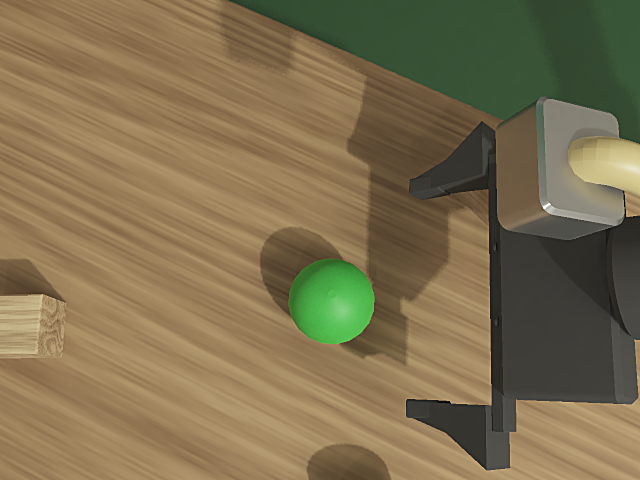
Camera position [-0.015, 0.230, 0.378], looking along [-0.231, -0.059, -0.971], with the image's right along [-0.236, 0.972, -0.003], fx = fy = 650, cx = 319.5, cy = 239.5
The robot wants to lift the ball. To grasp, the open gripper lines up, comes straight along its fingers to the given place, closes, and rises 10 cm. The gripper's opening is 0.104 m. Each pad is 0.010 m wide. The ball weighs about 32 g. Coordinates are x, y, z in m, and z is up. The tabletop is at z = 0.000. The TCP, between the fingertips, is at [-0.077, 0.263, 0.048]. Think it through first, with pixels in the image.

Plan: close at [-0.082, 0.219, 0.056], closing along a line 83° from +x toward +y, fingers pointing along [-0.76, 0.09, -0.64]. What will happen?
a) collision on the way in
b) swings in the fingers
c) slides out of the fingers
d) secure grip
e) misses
Open fingertips: [236, 228] and [429, 297]
Their height above the table: 0.056 m
Way in: clear.
Between the pads: nothing. They close 0.008 m to the side of it.
Answer: e
